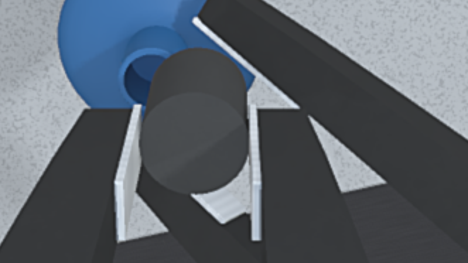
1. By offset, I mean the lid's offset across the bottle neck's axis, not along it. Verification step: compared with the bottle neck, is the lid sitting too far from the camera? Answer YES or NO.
NO
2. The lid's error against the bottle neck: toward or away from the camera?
Toward
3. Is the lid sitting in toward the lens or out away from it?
in
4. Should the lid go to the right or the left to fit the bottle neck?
It should go to the left.
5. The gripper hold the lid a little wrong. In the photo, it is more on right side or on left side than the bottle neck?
Right side
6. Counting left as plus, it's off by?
-8.3 mm
